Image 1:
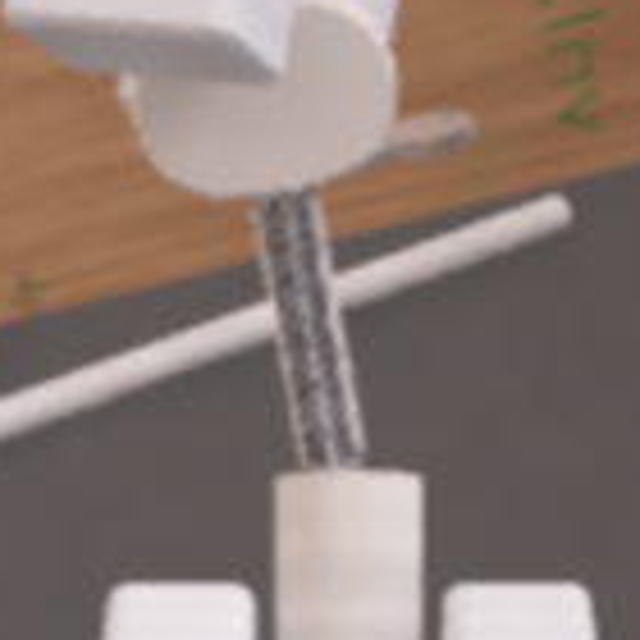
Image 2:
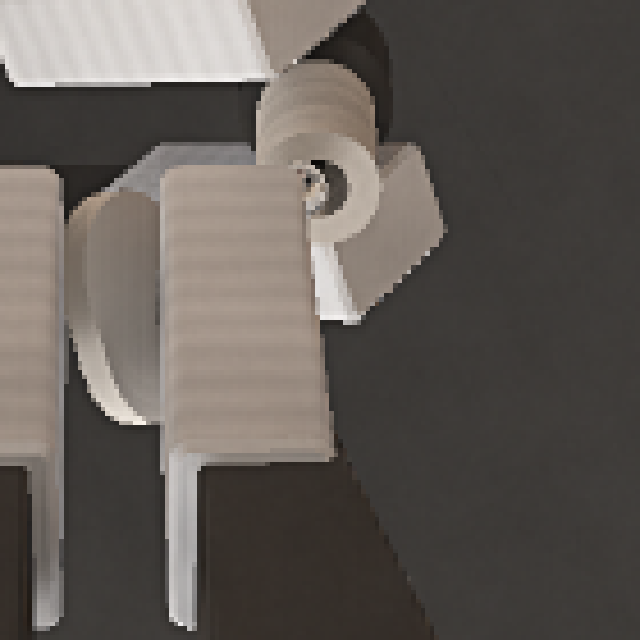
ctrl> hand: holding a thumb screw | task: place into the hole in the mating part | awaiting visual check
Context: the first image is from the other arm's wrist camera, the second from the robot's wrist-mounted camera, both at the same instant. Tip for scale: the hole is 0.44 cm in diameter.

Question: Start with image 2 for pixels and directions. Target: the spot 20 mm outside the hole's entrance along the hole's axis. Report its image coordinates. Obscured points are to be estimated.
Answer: (321, 319)
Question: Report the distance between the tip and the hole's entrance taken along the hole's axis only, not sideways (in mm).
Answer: 1.0
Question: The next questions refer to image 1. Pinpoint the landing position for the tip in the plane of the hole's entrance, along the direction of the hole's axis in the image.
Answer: (333, 478)
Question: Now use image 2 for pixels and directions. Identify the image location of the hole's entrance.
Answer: (317, 188)
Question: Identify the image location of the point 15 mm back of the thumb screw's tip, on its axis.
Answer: (191, 265)
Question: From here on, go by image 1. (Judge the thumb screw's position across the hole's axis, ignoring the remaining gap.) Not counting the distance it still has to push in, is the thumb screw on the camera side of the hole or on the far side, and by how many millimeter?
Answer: On the camera side, 0.7 mm.
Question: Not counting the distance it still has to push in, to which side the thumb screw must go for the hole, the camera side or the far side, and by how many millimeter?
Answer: To the far side, 0.7 mm.
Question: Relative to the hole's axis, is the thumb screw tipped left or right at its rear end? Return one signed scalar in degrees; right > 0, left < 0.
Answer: -10
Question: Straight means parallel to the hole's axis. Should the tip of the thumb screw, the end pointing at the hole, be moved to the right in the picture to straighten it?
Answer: No
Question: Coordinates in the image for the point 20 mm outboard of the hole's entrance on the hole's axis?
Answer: (347, 149)
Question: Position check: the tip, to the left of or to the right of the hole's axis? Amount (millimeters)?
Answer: 0.9 mm left
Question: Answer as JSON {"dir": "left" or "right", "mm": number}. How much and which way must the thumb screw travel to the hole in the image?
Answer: {"dir": "right", "mm": 0.9}
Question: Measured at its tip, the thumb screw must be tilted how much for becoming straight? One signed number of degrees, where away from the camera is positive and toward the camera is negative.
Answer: -28°
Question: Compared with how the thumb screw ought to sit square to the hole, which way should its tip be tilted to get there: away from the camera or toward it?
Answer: Toward it
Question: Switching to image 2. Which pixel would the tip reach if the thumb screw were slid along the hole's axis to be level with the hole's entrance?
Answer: (304, 180)
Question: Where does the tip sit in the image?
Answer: (304, 186)
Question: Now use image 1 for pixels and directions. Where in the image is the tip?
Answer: (333, 460)
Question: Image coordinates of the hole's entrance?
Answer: (349, 479)
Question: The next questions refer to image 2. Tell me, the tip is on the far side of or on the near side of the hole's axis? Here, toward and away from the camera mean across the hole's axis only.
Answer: near side
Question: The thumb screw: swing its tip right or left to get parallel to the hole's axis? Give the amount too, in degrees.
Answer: 29 degrees left
